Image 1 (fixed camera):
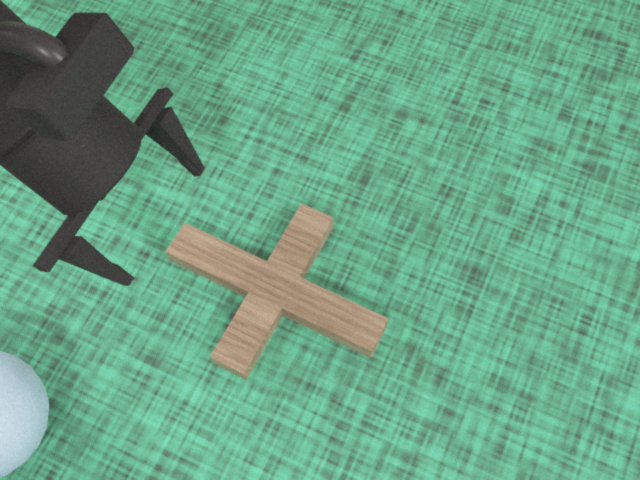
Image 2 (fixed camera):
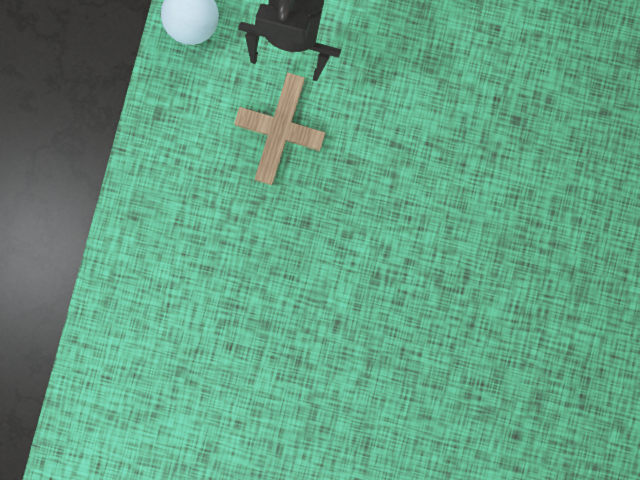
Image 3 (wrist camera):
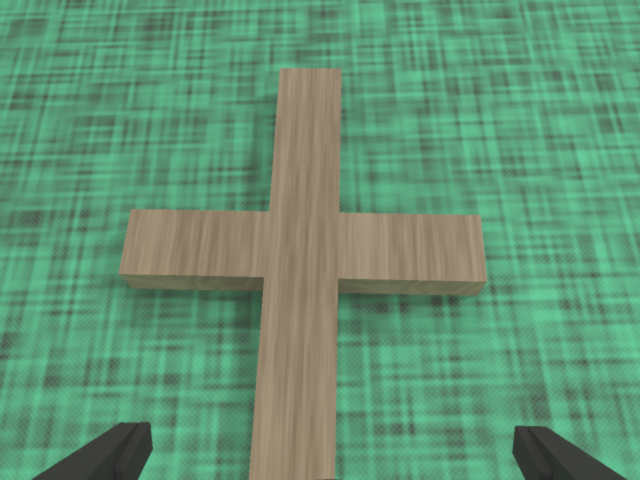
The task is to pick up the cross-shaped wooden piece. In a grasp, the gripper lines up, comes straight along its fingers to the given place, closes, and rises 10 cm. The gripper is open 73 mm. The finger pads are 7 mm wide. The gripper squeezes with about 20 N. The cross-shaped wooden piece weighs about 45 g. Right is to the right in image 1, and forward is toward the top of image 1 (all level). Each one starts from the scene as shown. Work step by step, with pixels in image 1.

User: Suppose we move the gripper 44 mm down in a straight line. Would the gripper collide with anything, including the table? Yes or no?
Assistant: Path of the gripper's tip: (165, 225) to (180, 257)
Height above the table: 57 mm to 13 mm
Nothing is in the way.
Answer: No

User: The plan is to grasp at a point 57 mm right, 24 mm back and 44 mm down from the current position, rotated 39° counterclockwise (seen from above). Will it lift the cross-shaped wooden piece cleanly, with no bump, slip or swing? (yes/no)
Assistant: Open fingertips: (257, 240) and (281, 347)
Their height above the table: 14 mm
Way in: clear.
The fingers overlap it by 3 mm from their tips.
They meet a corner or a slope.
That's too steep for friction to hold.
Answer: no

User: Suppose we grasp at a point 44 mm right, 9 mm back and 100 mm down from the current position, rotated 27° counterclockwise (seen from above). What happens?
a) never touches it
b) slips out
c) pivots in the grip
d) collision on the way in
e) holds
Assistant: Open fingertips: (258, 254) and (256, 353)
Their height above the table: -43 mm
Way in: a finger hits the table at (193, 226).
Answer: d

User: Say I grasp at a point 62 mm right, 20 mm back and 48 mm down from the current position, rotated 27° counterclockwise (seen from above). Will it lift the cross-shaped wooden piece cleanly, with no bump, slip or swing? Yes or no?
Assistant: Open fingertips: (279, 234) and (277, 343)
Their height above the table: 10 mm
Way in: a finger hits the cross-shaped wooden piece at (261, 343).
Answer: No

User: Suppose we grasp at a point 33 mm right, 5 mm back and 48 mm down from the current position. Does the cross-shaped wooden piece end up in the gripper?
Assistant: Open fingertips: (203, 314) and (259, 219)
Their height above the table: 9 mm
Way in: clear.
The fingers overlap it by 8 mm from their tips.
Width at the pads: 22 mm
Once gripped, the pads press on it head-on.
Weight: about 45 g
Center of mass: (275, 288)
The pads can hold that.
Answer: Yes

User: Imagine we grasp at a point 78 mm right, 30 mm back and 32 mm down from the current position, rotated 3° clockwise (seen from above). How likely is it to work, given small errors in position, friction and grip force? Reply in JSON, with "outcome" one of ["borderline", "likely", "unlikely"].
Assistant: Open fingertips: (270, 343) and (331, 244)
Their height above the table: 26 mm
Way in: clear.
Between the pads: nothing. They close 13 mm short of it.
Answer: {"outcome": "unlikely"}

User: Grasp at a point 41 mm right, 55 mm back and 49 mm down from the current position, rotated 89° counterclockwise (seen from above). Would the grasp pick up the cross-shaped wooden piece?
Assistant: Open fingertips: (191, 317) and (295, 369)
Their height above the table: 8 mm
Way in: clear.
The fingers overlap it by 10 mm from their tips.
Width at the pads: 22 mm
Once gripped, the pads press on it head-on.
Weight: about 45 g
Center of mass: (275, 288)
The pads can hold that.
Answer: Yes
